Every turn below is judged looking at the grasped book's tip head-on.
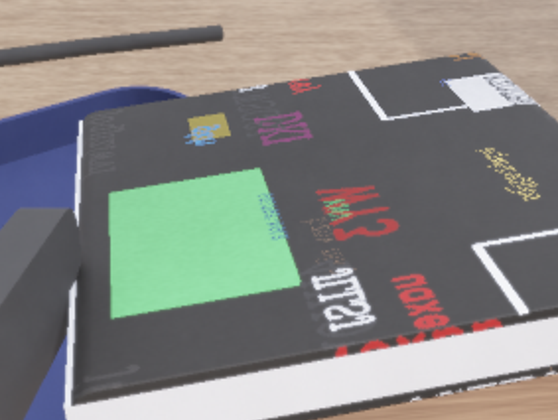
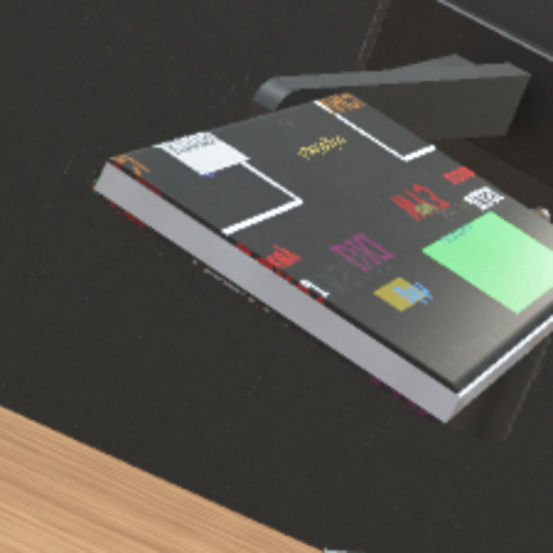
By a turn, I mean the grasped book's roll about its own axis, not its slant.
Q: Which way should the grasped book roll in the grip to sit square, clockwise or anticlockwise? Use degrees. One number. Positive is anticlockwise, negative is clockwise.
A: 7
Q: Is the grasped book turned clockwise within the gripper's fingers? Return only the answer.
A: Yes
